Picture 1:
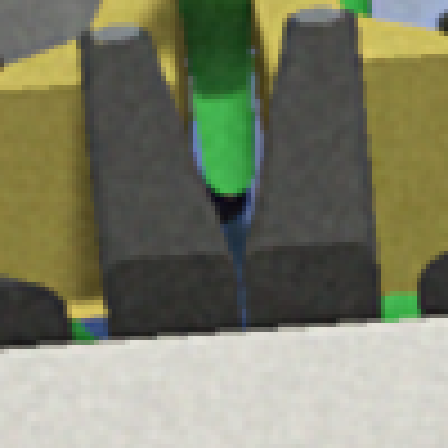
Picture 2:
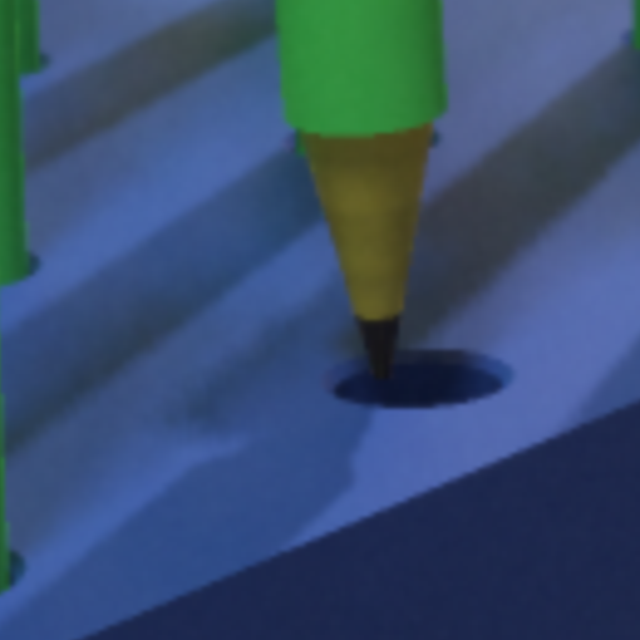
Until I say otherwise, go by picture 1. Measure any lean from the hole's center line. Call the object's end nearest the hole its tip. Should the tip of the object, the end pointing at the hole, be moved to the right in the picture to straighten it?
Yes

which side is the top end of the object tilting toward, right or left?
right

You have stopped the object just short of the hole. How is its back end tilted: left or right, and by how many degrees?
Right, 3°

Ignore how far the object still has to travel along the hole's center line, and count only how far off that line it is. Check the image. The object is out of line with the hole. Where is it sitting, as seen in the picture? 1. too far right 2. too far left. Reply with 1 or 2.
1

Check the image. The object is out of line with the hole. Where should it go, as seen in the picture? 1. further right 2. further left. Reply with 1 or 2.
2
